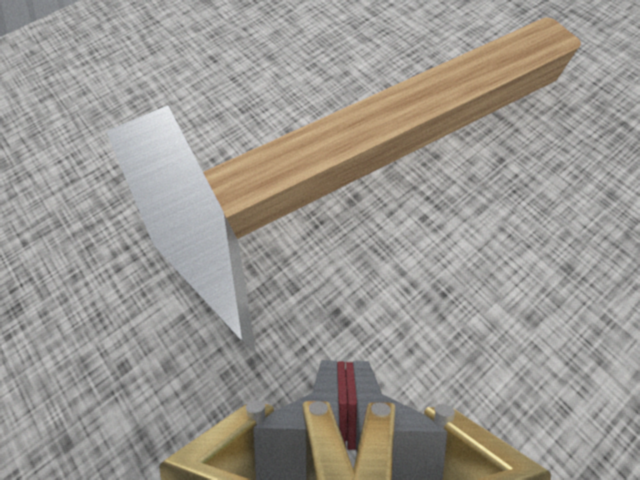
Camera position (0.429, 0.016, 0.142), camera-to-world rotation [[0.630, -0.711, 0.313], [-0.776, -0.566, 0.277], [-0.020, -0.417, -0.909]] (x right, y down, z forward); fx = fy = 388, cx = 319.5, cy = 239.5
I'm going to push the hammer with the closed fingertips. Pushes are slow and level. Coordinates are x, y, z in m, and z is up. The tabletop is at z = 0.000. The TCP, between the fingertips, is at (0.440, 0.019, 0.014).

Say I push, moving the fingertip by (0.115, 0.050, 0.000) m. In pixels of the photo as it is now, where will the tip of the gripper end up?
(412, 91)

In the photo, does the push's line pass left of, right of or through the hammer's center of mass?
Right of it

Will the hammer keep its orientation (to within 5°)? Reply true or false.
false
